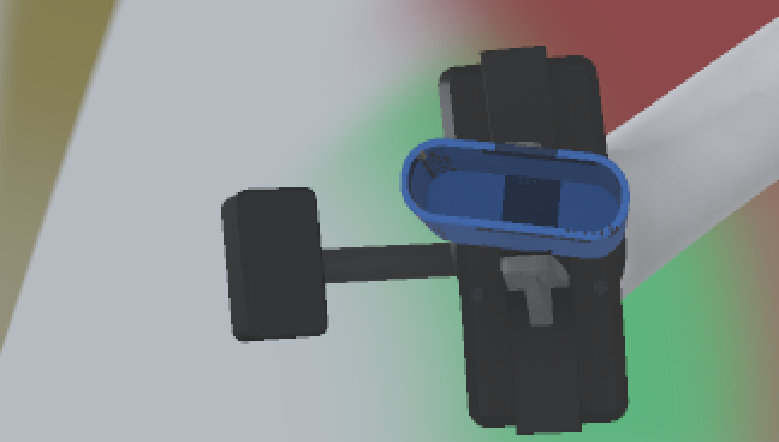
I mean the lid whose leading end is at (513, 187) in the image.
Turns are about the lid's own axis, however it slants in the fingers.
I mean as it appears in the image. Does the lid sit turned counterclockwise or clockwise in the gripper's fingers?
clockwise
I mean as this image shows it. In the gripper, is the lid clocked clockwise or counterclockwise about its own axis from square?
clockwise
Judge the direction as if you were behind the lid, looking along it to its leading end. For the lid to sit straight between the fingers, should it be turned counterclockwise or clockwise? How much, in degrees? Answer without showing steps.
clockwise, 11°
